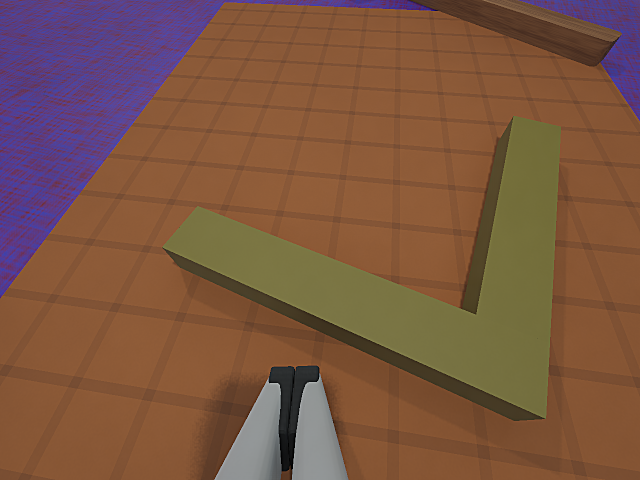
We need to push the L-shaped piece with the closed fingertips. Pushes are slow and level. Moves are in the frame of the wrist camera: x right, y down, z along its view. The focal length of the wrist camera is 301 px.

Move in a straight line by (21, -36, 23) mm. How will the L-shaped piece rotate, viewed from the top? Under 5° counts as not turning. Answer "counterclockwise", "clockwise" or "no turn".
clockwise

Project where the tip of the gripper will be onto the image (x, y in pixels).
(350, 271)

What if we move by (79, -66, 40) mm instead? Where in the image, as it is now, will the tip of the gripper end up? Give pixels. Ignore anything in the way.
(466, 206)

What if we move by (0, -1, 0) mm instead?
(295, 378)

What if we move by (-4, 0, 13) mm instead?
(288, 366)
